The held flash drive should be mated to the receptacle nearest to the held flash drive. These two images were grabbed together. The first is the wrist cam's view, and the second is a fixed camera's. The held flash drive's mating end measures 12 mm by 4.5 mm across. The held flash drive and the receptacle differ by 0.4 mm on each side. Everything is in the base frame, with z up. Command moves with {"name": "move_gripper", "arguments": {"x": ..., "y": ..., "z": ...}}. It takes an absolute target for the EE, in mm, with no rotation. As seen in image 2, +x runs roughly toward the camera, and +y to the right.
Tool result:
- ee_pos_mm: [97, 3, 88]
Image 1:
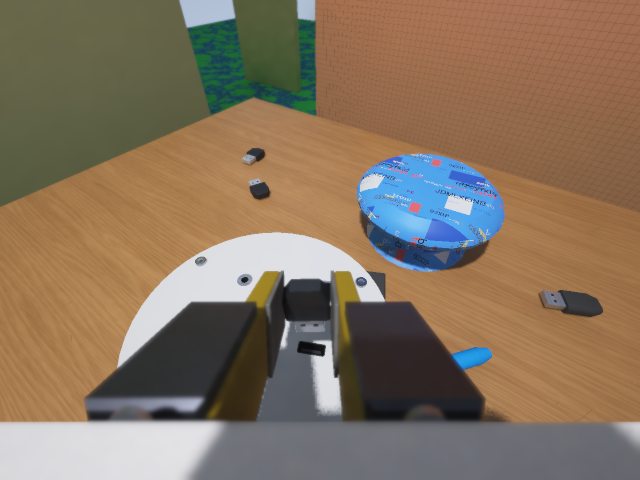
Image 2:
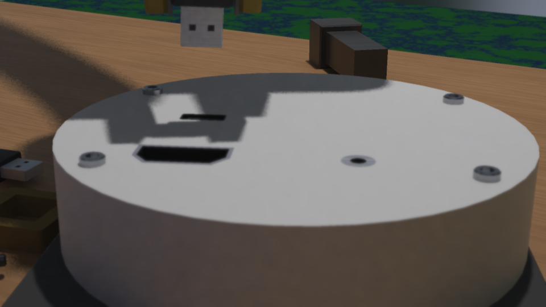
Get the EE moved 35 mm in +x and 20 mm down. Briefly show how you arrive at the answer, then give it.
Now at [97, 3, 88]
Move by [35, 0, -20]
x: 97 + 35 = 132
y: 3 + 0 = 3
z: 88 - 20 = 68
Answer: {"name": "move_gripper", "arguments": {"x": 132, "y": 3, "z": 68}}

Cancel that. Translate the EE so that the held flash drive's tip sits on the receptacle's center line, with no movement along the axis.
{"name": "move_gripper", "arguments": {"x": 97, "y": 3, "z": 88}}
